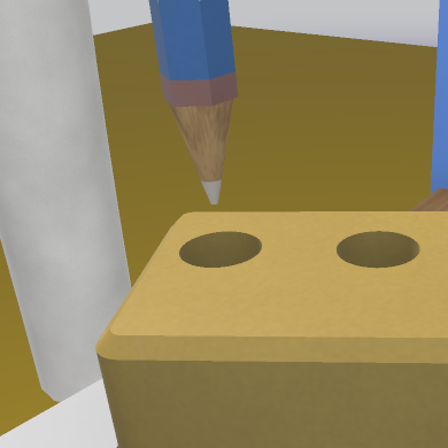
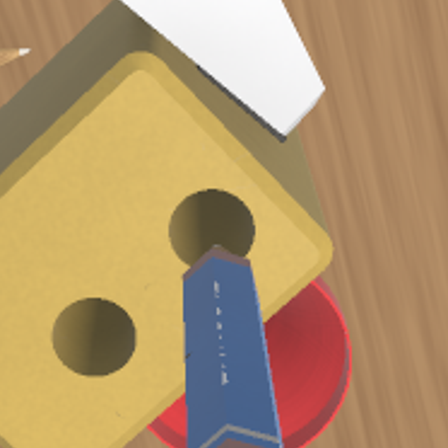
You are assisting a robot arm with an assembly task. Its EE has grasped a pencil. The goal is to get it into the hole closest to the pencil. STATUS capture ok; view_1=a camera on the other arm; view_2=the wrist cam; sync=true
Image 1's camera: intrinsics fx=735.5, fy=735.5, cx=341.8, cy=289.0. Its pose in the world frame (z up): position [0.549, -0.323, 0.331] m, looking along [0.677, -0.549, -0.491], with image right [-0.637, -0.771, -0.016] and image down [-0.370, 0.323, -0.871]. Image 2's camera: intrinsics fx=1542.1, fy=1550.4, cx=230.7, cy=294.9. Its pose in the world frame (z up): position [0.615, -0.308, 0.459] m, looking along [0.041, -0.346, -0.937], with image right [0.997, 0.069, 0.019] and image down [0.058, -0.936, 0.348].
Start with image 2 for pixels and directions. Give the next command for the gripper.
It's lined up and straight, so guide it straight in.
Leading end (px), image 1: (214, 203)
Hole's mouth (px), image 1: (220, 248)
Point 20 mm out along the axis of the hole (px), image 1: (199, 77)
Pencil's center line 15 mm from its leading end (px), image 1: (197, 70)
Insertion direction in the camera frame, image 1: [0.03, 0.87, 0.49]
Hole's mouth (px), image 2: (211, 231)
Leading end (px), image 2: (216, 248)
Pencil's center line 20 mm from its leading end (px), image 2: (223, 312)
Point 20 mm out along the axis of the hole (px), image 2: (215, 291)
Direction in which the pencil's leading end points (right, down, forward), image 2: [-0.04, -0.34, 0.94]
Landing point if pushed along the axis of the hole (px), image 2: (215, 232)
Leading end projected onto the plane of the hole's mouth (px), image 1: (219, 247)
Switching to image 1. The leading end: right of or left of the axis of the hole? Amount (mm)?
Left, 0.1 mm
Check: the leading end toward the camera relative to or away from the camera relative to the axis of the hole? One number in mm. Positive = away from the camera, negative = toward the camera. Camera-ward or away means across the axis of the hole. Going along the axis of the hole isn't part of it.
0.5
